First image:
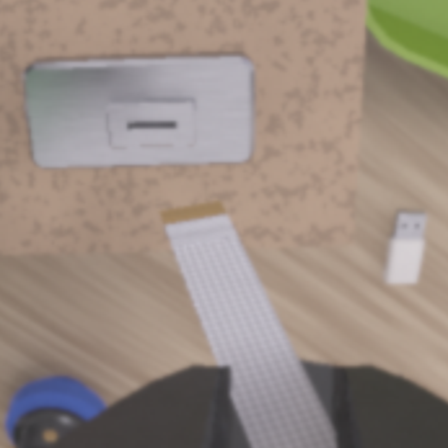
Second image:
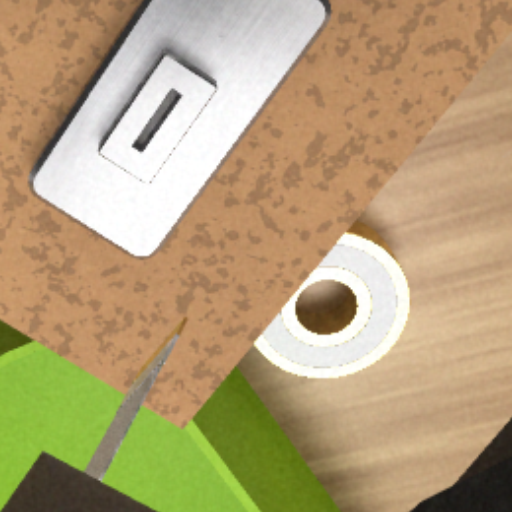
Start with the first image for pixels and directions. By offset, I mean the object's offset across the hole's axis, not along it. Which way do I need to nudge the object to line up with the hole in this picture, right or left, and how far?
Left, 9.3 mm
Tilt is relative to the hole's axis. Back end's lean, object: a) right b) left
a
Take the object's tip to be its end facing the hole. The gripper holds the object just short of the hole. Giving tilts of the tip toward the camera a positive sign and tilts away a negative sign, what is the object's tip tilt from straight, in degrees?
+9°
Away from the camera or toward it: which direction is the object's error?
Toward the camera.
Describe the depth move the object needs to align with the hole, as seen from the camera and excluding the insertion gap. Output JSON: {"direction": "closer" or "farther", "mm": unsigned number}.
{"direction": "farther", "mm": 8.9}
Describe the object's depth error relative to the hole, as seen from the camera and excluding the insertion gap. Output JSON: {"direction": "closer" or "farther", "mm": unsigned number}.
{"direction": "closer", "mm": 8.9}
